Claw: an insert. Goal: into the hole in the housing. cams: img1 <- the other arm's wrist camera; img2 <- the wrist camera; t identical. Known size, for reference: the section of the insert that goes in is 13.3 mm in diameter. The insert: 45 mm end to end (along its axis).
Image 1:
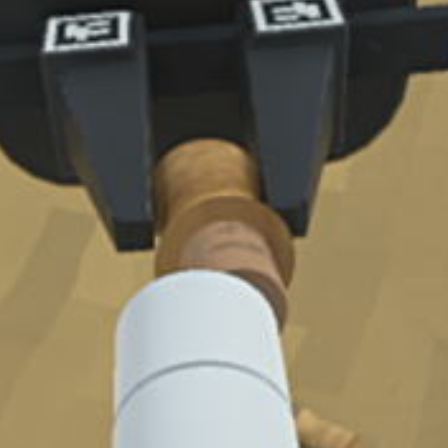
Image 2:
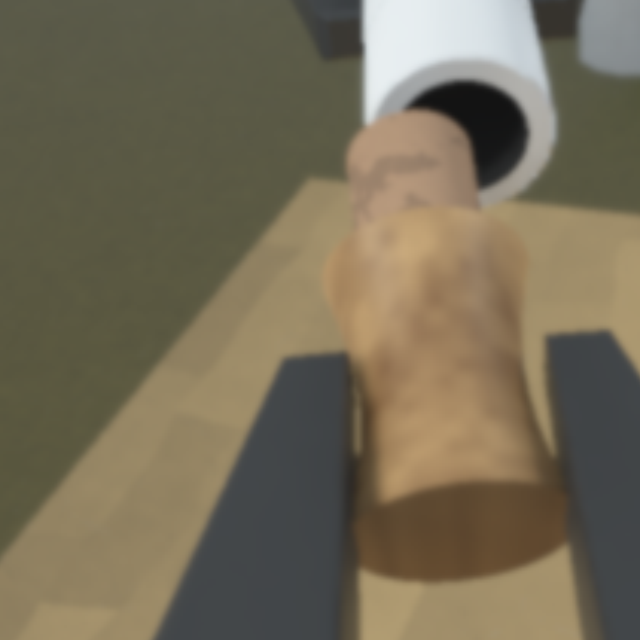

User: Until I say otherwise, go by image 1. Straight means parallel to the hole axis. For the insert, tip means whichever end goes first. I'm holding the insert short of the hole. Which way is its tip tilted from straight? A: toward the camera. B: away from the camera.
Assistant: A
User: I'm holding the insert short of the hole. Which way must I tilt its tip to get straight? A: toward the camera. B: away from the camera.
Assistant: B
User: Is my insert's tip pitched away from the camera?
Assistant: No.
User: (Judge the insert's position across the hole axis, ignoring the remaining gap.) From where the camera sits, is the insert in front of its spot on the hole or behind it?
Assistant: in front
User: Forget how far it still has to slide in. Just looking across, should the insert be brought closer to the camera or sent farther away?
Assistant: farther away
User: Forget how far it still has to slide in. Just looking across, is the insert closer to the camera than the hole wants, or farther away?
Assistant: closer
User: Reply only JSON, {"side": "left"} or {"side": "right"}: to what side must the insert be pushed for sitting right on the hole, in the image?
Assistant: {"side": "left"}
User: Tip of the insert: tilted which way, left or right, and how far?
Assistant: 4° to the right
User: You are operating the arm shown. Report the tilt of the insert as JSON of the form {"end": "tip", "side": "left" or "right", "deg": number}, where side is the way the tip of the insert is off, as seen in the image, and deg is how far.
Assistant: {"end": "tip", "side": "right", "deg": 4}
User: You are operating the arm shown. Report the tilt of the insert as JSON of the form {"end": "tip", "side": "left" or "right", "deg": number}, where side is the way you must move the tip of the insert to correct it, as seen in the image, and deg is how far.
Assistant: {"end": "tip", "side": "left", "deg": 4}
